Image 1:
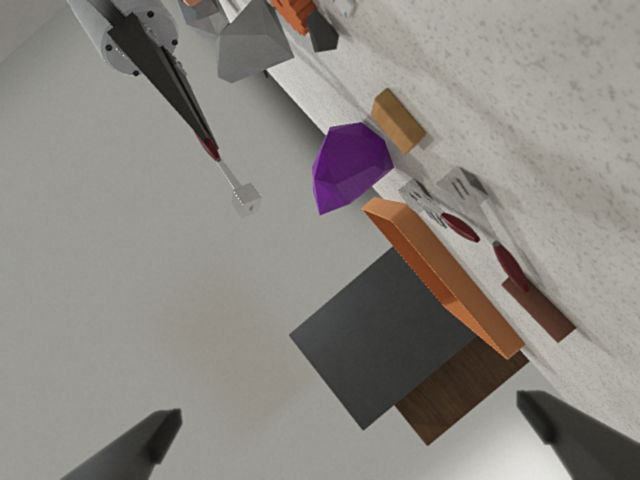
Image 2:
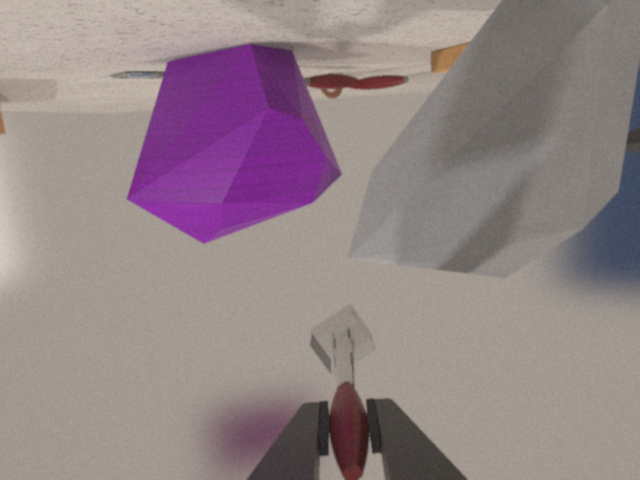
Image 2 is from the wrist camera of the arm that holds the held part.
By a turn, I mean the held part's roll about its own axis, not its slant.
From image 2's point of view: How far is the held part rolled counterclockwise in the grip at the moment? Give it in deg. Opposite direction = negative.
31
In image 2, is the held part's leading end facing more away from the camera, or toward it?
away
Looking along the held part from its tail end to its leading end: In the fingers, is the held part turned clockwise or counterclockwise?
counterclockwise
